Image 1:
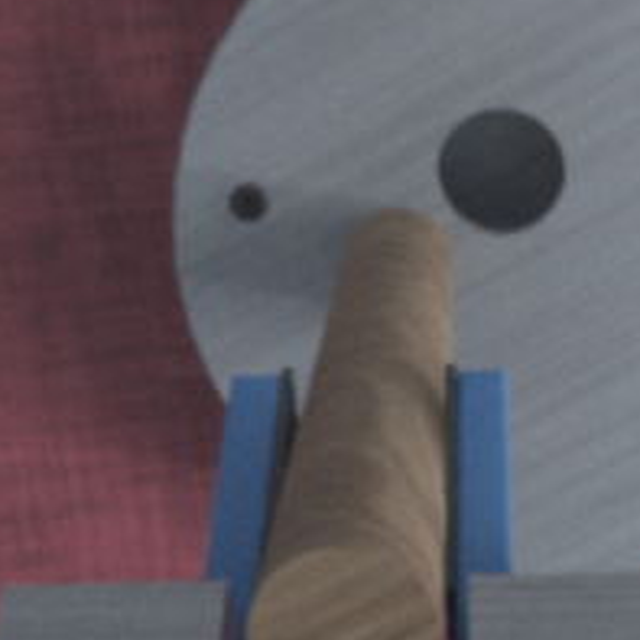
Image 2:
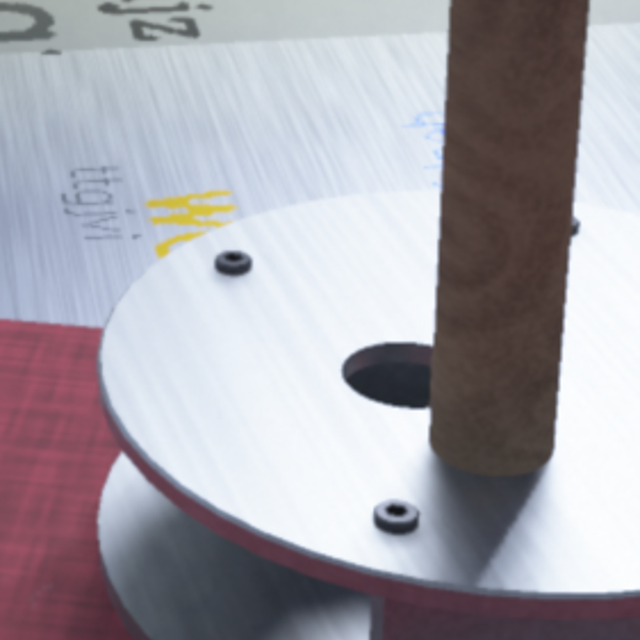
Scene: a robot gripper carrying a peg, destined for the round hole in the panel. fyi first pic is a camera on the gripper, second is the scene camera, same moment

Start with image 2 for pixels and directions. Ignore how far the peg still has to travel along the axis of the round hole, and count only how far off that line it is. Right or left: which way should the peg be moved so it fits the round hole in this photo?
left
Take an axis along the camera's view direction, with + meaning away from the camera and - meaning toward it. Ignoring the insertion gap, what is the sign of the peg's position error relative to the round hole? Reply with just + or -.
-
